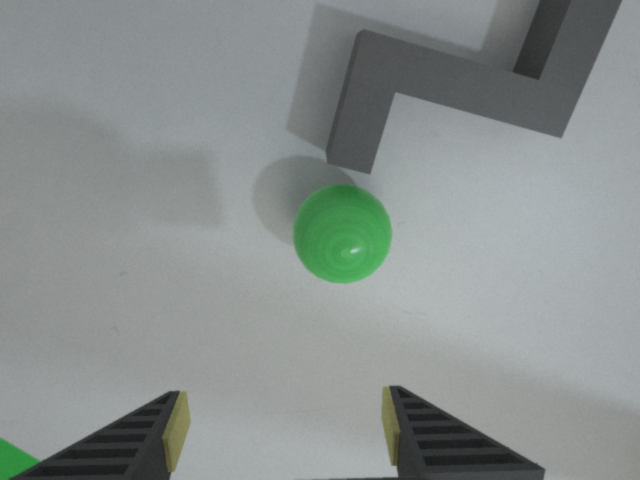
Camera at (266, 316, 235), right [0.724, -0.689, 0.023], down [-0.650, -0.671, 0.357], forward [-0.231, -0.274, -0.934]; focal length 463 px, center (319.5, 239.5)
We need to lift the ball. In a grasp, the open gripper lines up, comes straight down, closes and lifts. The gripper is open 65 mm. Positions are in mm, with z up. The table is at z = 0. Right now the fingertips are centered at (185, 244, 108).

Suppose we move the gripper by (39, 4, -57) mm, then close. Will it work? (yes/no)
no

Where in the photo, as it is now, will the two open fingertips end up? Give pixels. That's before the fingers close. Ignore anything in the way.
(273, 257) and (424, 254)

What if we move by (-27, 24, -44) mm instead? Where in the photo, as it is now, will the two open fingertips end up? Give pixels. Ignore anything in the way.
(128, 337) and (281, 334)

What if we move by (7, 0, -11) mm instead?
(209, 373) and (391, 369)
